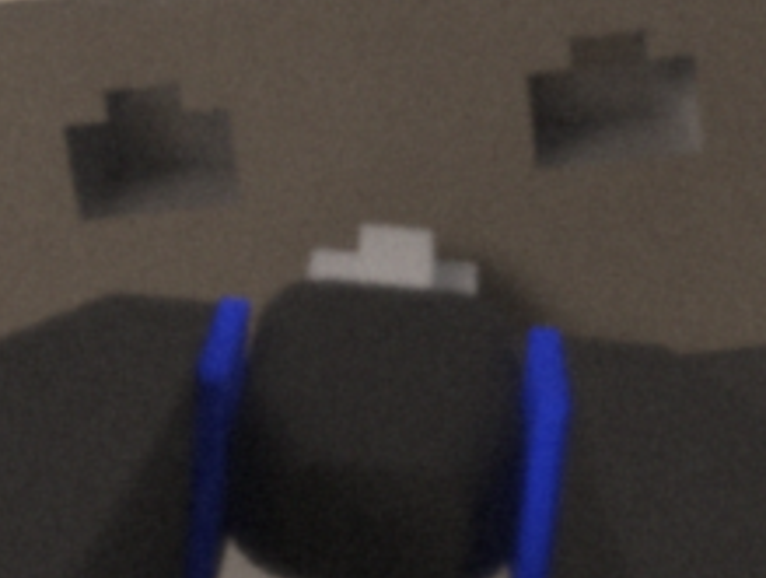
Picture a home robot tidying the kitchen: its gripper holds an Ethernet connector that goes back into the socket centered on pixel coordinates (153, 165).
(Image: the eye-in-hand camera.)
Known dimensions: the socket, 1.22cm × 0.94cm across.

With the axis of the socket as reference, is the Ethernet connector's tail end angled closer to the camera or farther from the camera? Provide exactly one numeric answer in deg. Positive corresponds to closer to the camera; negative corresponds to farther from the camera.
-3
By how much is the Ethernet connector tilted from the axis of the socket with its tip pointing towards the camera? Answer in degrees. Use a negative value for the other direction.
3
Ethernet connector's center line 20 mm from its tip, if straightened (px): (382, 388)
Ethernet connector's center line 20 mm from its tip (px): (382, 405)
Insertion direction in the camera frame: [-0.01, -0.34, 0.94]
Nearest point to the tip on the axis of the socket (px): (141, 185)
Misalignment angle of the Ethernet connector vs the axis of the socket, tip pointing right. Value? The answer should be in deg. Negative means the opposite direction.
-1
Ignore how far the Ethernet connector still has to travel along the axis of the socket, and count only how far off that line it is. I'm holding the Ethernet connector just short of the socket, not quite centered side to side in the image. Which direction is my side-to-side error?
Rightward.
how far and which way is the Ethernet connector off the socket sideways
19.3 mm right
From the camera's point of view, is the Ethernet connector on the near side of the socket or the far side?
The far side.
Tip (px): (390, 299)
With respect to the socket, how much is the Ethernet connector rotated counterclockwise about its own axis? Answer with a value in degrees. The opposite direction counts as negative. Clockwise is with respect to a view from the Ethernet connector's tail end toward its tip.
-12
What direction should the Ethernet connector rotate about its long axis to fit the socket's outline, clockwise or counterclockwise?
Counterclockwise
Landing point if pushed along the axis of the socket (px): (393, 275)
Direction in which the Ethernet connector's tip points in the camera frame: [0.00, -0.40, 0.92]
